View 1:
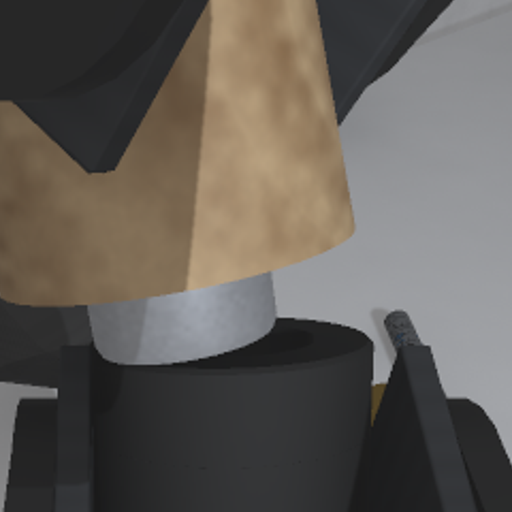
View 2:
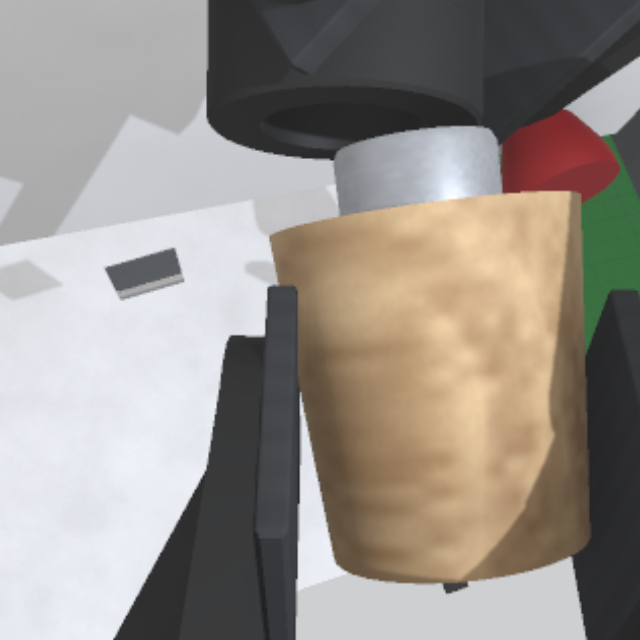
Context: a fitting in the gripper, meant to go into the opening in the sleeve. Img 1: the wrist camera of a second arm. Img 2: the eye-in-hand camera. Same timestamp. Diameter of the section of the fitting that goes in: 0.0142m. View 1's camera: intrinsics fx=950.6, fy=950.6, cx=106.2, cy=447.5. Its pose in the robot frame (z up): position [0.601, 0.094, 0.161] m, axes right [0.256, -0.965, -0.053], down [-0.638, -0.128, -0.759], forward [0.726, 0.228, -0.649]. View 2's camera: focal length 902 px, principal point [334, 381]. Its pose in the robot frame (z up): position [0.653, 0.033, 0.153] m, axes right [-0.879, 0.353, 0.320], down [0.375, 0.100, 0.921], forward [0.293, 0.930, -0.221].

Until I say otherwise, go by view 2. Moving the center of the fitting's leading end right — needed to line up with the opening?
no
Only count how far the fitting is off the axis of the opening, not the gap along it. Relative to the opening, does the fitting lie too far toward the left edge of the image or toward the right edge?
It lies too far toward the right edge.
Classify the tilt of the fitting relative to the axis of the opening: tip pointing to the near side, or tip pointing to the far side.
near side
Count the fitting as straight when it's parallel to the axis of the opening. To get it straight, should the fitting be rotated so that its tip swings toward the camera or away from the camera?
Away from the camera
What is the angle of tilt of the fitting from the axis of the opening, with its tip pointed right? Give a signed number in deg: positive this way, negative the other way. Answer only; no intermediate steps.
-8
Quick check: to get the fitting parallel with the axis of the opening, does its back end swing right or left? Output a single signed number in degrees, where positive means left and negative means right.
8
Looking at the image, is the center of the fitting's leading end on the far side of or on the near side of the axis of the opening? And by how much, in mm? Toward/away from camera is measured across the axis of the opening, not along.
far side, 1 mm
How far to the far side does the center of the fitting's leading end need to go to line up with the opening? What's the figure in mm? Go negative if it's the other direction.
-1
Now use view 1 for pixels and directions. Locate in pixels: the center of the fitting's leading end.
[186, 336]
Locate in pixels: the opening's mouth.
[226, 339]
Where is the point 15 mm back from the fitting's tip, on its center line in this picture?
[153, 138]
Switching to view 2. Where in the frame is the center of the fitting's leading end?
[413, 144]
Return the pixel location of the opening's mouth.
[344, 128]
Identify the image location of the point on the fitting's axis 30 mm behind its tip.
[452, 483]
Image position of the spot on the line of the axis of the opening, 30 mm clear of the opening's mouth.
[339, 476]
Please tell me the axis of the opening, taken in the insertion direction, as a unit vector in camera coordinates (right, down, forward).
[0.01, -1.00, 0.00]
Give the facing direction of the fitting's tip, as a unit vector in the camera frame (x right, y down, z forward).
[-0.12, -0.99, -0.08]
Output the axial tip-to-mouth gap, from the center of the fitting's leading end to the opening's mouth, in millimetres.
1 mm
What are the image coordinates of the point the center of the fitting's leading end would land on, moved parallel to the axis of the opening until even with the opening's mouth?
[413, 130]
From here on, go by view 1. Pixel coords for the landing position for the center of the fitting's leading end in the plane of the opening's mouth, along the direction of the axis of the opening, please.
[186, 352]
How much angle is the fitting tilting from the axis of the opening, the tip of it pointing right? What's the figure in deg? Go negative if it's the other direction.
8
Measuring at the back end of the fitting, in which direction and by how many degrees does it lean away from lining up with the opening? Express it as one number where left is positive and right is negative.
+8°
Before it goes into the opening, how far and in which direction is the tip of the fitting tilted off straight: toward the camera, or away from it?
5° away from the camera
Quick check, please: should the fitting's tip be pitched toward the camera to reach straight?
Yes
